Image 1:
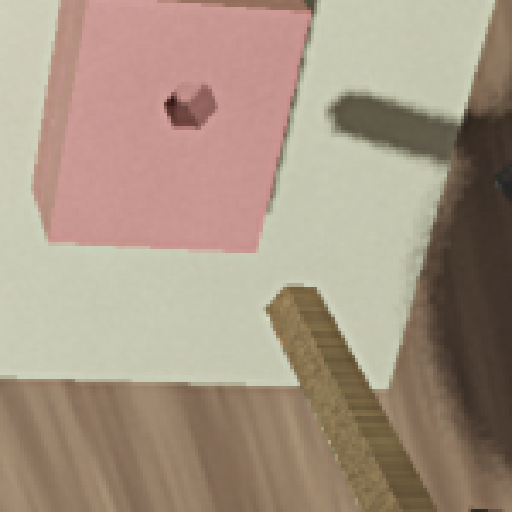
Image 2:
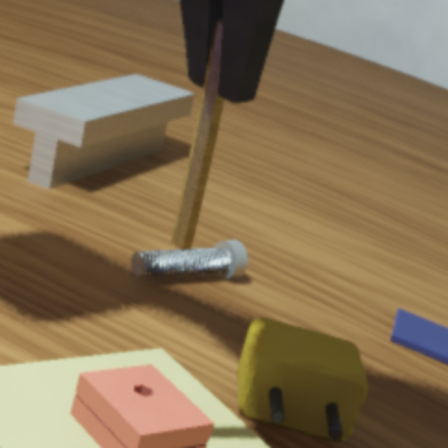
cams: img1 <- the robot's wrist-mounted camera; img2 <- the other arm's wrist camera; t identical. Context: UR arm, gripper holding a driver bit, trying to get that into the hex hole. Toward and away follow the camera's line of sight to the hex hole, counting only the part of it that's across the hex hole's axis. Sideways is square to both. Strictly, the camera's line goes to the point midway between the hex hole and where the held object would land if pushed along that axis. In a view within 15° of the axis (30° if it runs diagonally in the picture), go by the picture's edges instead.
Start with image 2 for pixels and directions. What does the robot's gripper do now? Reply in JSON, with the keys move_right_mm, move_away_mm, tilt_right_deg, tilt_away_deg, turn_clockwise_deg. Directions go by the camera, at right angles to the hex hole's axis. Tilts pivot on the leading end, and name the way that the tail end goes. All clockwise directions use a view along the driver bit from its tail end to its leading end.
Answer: {"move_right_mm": 0.0, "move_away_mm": -0.1, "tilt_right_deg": 0, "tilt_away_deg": 0, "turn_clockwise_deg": 0}
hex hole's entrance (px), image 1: (190, 106)
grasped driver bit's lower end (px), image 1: (294, 307)
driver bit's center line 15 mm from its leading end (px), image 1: (342, 400)
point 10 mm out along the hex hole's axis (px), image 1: (210, 145)
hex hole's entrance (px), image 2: (143, 390)
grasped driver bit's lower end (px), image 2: (180, 246)
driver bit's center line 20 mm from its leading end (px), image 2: (197, 172)
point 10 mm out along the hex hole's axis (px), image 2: (152, 359)
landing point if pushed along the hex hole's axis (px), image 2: (143, 390)
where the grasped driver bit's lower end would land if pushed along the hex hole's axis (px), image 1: (190, 105)
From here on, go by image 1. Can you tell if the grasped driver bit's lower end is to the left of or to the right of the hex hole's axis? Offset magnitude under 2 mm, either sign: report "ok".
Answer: ok
